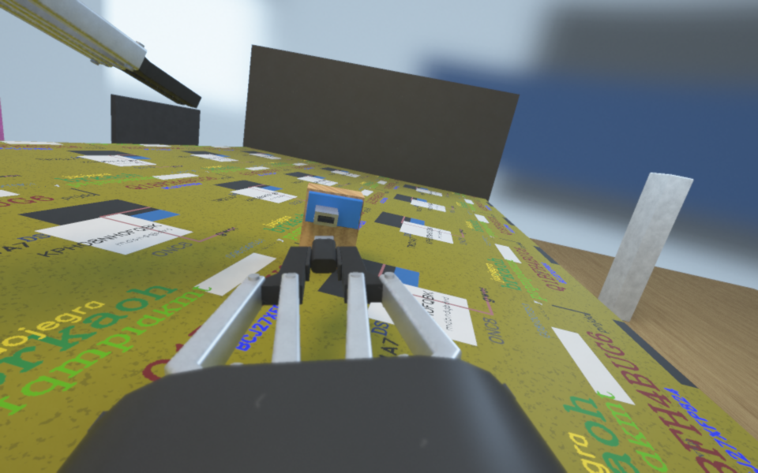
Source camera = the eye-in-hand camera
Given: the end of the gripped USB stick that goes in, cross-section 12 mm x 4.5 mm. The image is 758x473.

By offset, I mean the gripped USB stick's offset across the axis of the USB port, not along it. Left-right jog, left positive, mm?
-1.4 mm

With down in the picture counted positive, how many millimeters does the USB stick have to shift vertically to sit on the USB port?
-2.7 mm

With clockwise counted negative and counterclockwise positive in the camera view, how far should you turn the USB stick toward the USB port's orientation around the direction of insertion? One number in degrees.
-8.3°
